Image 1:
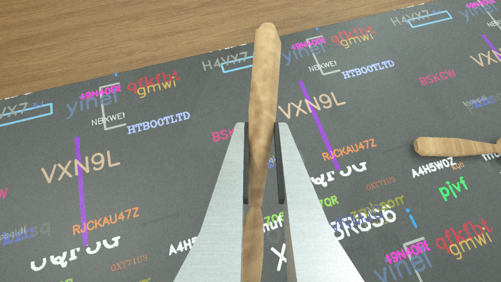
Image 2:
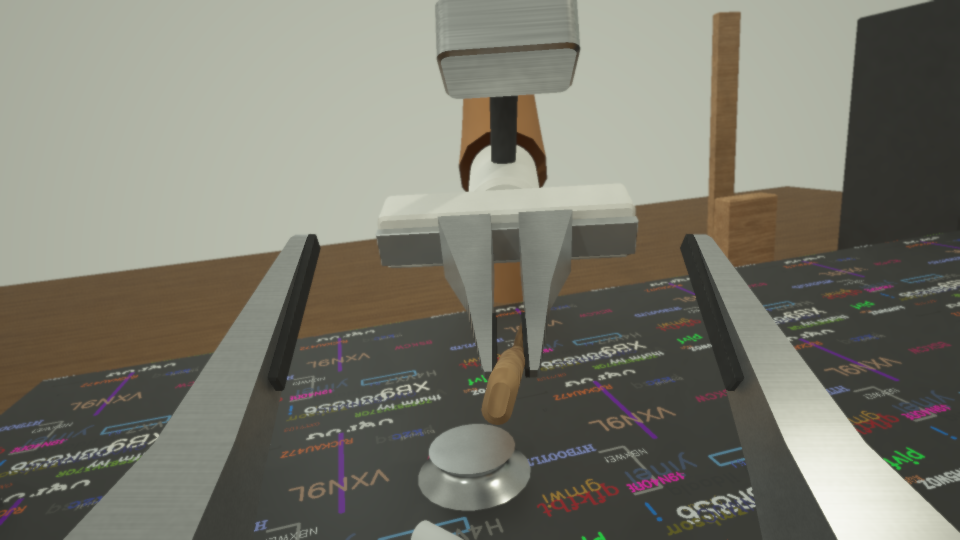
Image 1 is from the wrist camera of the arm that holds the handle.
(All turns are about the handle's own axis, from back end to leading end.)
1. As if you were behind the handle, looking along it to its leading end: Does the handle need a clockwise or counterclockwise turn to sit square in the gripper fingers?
clockwise
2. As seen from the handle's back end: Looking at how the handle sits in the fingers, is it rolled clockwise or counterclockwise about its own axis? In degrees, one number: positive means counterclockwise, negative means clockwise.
17
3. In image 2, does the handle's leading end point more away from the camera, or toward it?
toward
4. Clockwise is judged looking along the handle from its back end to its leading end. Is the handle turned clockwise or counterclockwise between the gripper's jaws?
counterclockwise
